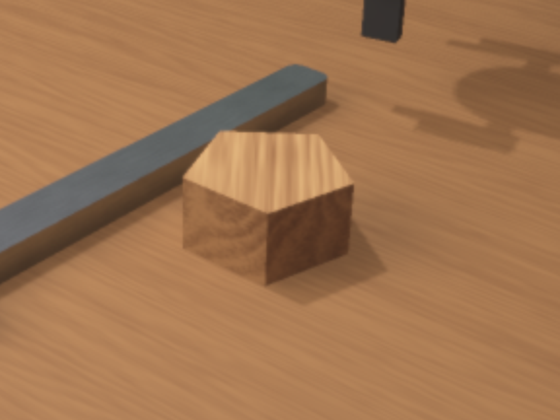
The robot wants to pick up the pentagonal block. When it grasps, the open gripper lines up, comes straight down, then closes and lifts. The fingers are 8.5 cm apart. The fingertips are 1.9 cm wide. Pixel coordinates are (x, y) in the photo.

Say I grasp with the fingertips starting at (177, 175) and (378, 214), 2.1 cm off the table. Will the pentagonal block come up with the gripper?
Yes.
